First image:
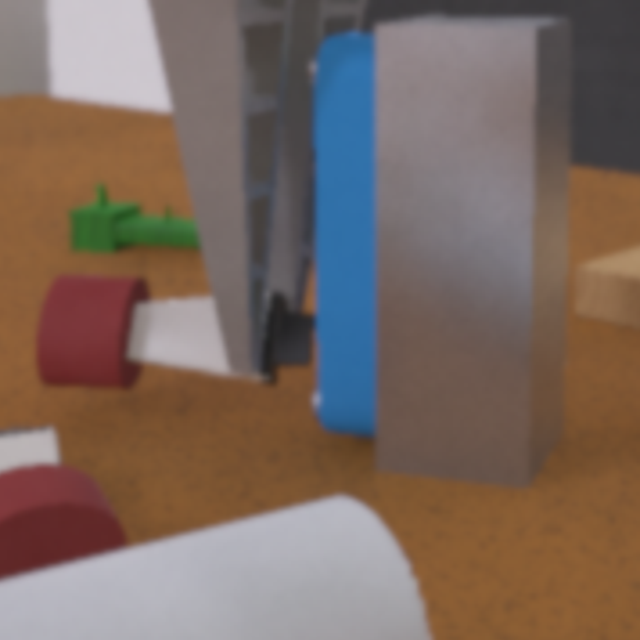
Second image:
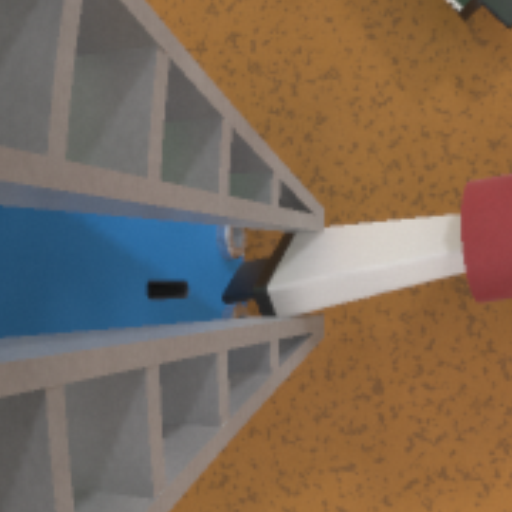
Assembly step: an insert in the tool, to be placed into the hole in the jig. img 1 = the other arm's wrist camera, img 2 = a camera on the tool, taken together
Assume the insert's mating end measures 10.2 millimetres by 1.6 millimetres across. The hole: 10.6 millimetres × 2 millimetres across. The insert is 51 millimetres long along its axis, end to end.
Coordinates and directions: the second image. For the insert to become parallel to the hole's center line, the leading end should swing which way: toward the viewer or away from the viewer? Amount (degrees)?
away, 1.5°
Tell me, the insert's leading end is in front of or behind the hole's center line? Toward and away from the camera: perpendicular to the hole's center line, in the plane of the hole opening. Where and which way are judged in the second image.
behind
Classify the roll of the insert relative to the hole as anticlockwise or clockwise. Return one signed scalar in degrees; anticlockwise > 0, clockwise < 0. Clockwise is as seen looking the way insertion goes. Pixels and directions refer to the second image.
30.3
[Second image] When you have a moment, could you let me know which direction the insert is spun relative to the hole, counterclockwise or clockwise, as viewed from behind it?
Counterclockwise
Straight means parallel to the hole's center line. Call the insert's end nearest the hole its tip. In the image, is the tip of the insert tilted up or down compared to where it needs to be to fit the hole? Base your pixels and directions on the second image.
down
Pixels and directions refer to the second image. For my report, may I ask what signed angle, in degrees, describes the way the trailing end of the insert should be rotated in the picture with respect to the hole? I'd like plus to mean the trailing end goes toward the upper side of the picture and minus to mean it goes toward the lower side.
-4.8°
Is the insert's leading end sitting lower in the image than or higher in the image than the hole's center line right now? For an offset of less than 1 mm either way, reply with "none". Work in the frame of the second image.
none
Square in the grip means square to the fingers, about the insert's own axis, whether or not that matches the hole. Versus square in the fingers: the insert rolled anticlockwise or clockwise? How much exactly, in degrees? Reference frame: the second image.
anticlockwise, 30.1°
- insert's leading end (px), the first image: (313, 339)
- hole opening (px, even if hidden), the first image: (343, 296)
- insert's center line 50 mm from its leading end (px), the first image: (62, 329)
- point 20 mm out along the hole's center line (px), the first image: (242, 288)
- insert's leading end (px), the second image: (233, 283)
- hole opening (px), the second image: (168, 289)
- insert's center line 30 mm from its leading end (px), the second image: (438, 246)
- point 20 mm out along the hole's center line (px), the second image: (302, 278)
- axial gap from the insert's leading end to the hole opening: 6 mm
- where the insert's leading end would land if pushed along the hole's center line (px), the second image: (198, 286)
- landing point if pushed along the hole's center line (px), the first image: (342, 342)
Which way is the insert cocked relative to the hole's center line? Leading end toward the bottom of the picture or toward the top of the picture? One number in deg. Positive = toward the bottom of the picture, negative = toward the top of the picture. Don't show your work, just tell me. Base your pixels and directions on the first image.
-2.7
